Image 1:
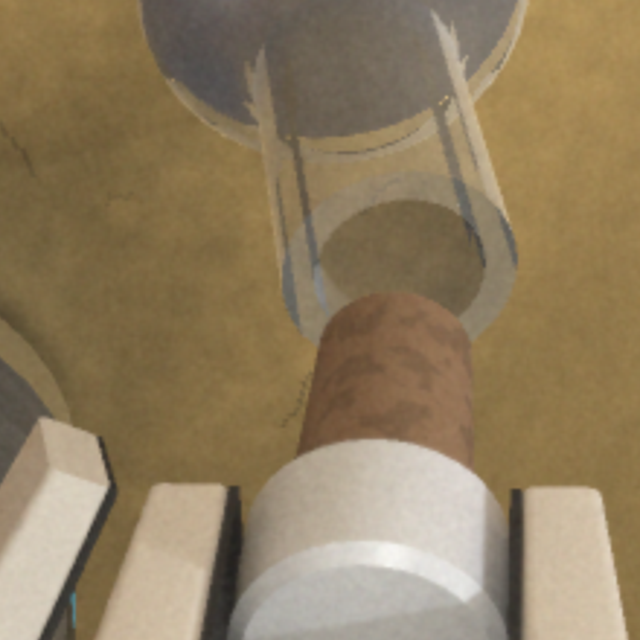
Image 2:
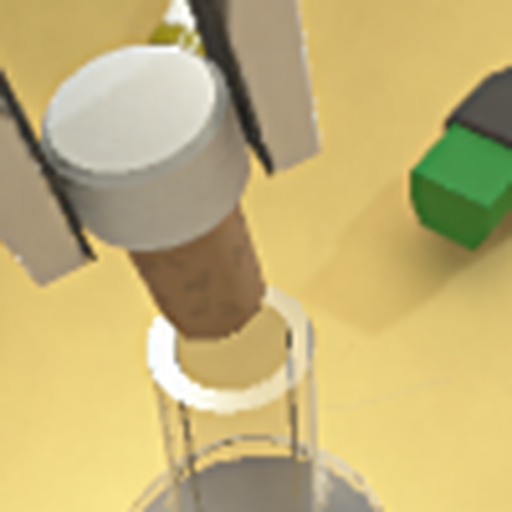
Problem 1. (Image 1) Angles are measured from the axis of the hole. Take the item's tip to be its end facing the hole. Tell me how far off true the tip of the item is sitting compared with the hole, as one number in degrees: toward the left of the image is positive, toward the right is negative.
-10°
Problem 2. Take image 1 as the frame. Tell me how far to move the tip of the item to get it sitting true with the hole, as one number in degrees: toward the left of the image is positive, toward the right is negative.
10°
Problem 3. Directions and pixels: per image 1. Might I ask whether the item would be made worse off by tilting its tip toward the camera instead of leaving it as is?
No
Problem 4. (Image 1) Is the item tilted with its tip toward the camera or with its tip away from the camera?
It's tilted 2° with its tip away from the camera.
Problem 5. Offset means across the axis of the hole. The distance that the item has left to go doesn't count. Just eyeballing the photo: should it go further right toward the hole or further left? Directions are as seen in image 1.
It should go further right.
